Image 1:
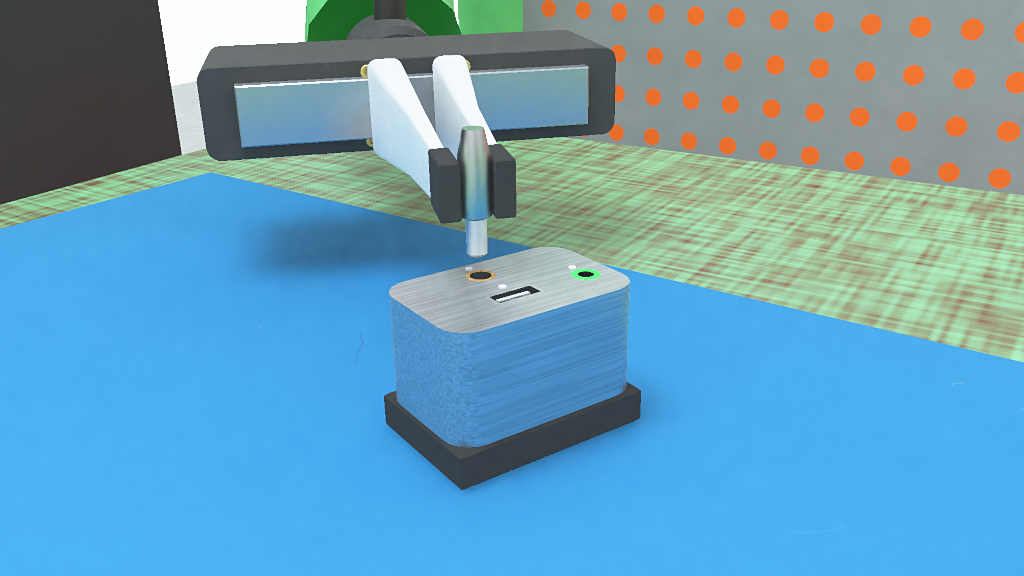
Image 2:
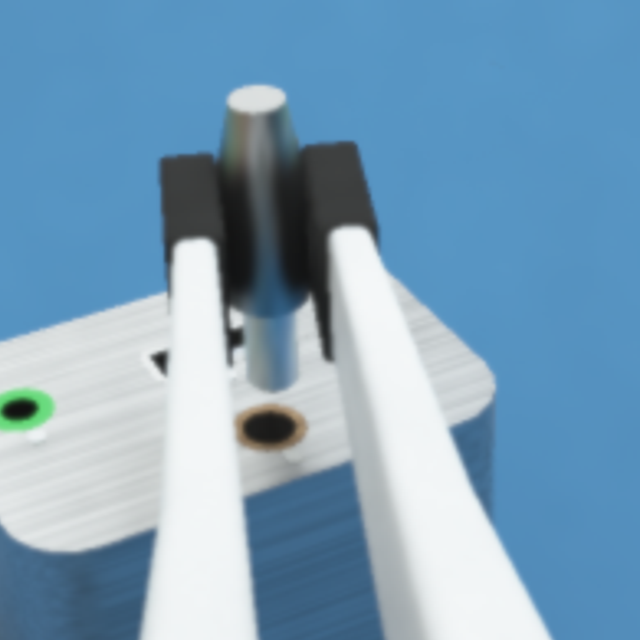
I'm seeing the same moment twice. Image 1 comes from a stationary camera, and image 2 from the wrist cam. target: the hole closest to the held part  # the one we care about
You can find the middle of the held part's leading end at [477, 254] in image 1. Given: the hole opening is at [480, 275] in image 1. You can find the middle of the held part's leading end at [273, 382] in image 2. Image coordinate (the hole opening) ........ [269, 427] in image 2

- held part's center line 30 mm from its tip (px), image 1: [473, 141]
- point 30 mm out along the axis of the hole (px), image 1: [476, 164]
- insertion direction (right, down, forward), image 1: [0.02, 0.92, 0.38]
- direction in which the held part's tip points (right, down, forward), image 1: [0.02, 0.92, 0.38]
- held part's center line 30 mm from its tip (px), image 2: [258, 129]
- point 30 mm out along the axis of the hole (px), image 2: [254, 183]
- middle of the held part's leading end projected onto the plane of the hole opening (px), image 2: [276, 427]
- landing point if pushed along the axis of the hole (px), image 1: [478, 276]
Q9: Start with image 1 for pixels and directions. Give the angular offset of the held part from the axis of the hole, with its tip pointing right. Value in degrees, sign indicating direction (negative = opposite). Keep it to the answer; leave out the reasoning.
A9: 0
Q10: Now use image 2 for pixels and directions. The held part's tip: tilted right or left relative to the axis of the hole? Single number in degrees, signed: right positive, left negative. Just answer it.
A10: 0
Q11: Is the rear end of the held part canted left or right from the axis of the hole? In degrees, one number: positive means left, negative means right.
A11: 0
